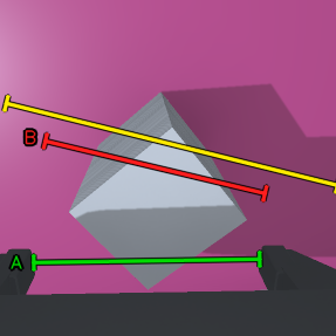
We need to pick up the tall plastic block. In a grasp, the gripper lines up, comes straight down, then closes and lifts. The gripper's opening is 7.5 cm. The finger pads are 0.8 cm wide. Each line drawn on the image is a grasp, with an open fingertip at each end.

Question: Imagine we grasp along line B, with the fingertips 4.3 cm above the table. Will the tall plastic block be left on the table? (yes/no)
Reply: no
